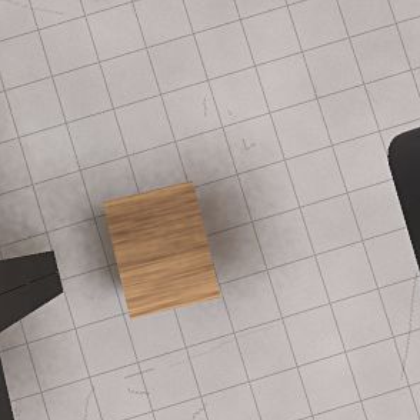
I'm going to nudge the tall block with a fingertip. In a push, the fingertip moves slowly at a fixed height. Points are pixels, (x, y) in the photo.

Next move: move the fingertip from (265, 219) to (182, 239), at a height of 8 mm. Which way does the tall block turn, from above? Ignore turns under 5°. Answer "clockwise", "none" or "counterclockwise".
none

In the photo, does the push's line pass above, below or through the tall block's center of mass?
Through it

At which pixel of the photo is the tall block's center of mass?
(161, 245)

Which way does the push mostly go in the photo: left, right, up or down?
left
